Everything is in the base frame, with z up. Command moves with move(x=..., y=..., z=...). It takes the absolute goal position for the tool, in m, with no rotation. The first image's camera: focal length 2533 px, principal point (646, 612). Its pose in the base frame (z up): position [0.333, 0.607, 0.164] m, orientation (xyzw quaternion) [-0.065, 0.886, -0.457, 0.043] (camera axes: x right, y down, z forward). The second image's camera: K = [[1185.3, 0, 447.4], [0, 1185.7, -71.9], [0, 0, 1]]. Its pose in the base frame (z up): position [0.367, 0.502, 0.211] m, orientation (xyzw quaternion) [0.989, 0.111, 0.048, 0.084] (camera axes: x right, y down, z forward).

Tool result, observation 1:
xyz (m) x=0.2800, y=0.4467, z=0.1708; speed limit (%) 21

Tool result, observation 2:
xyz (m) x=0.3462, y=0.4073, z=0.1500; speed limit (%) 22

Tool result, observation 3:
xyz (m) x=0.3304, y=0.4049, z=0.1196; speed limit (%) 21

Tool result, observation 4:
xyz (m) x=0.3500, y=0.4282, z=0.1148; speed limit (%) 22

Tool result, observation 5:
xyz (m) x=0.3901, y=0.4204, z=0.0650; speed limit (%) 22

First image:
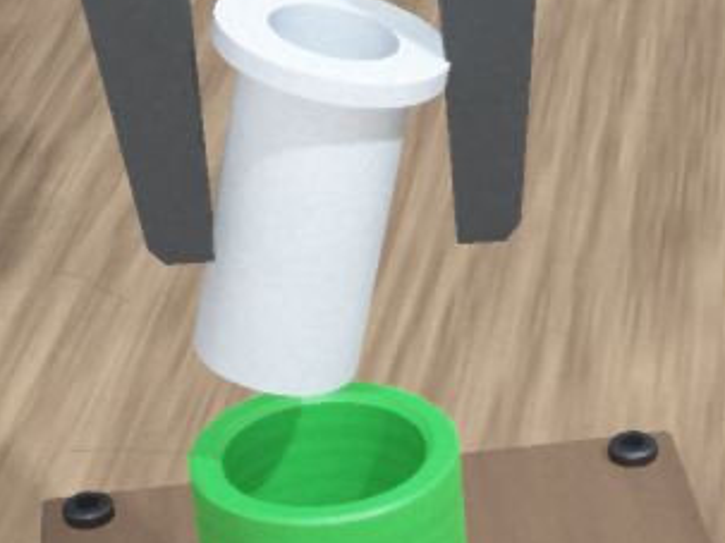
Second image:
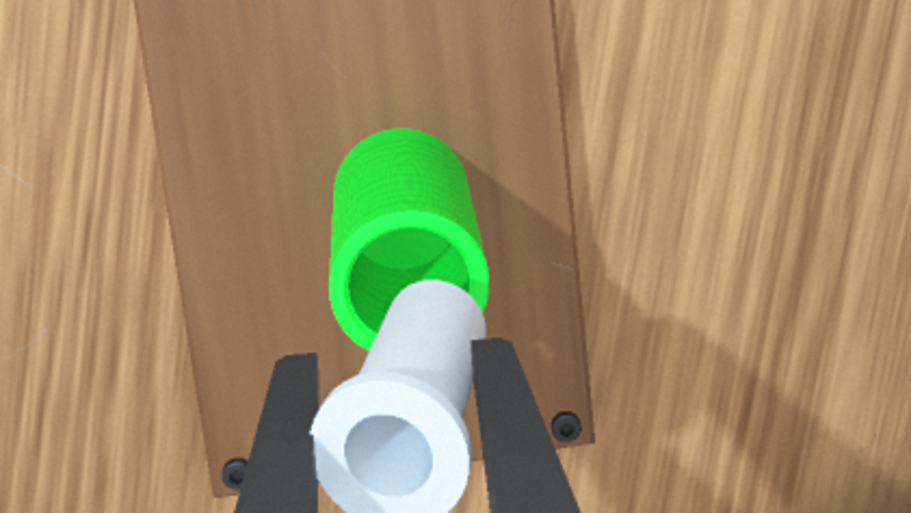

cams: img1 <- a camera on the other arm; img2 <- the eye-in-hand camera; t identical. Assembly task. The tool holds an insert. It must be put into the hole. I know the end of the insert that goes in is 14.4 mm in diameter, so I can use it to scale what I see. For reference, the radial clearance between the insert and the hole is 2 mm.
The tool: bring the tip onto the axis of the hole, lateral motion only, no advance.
move(x=0.3864, y=0.4211, z=0.0650)
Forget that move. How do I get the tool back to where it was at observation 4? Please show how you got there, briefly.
Now at x=0.3901, y=0.4204, z=0.0650
Move by x=-0.0401, y=0.0078, z=0.0498
x: 0.3901 - 0.0401 = 0.3500
y: 0.4204 + 0.0078 = 0.4282
z: 0.0650 + 0.0498 = 0.1148
Final answer: move(x=0.3500, y=0.4282, z=0.1148)
